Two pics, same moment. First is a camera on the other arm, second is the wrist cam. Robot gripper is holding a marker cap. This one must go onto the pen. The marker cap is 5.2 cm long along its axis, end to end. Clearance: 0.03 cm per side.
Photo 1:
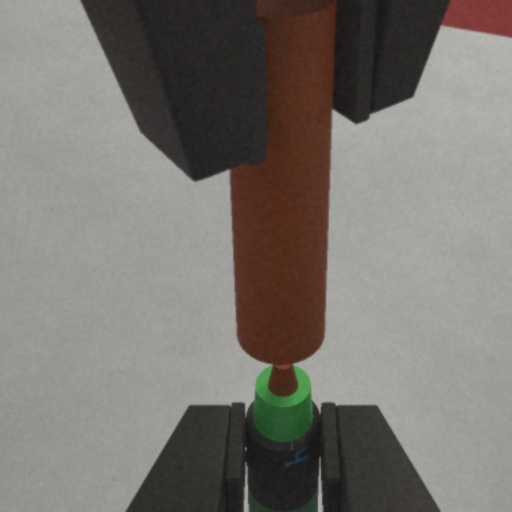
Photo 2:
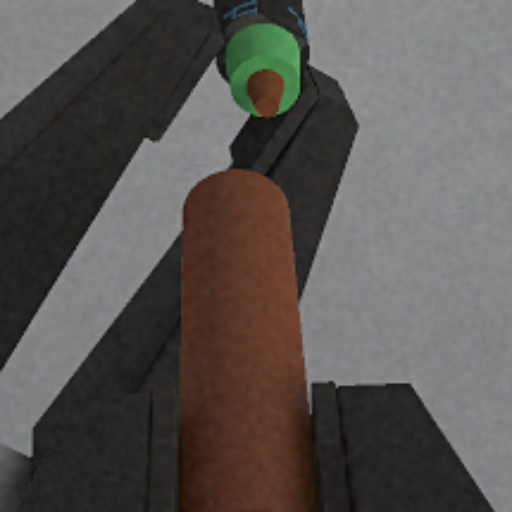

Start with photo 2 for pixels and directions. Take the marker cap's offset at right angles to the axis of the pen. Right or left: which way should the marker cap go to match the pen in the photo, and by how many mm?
Right, 4.8 mm
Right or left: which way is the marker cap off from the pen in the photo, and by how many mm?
Left, 4.8 mm
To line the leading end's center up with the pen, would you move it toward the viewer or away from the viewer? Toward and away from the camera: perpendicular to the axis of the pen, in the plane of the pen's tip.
Toward
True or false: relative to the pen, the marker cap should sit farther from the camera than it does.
False
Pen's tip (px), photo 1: (283, 362)
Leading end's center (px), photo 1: (280, 332)
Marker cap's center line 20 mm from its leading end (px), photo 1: (280, 222)
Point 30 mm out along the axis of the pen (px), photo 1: (283, 212)
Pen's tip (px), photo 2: (267, 107)
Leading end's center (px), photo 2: (235, 213)
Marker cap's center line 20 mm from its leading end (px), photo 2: (240, 323)
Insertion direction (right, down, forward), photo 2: [0.00, -0.38, 0.92]
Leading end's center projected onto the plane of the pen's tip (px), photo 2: (232, 148)
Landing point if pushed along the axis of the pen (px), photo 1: (280, 399)
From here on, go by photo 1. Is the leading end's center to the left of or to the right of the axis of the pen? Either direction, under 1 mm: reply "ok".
ok
